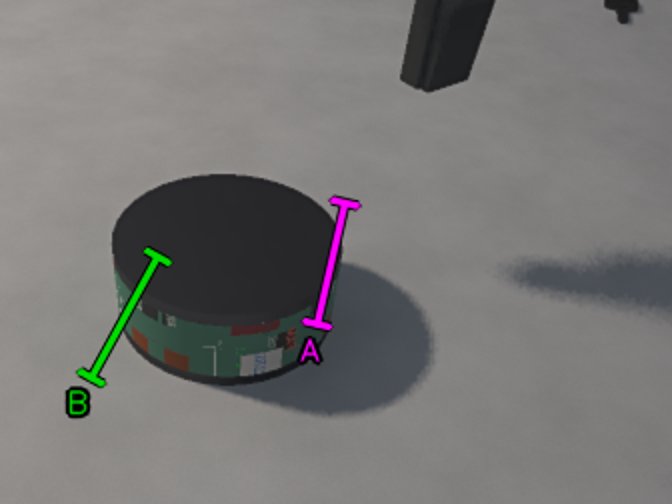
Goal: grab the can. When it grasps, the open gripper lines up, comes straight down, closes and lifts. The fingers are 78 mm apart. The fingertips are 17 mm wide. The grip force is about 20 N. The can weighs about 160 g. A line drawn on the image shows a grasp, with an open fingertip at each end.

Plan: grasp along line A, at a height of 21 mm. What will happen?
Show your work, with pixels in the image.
Open fingertips: (317, 324) and (345, 203)
Way in: a finger hits the can at (293, 292).
Answer: A finger hits the can on the way in.
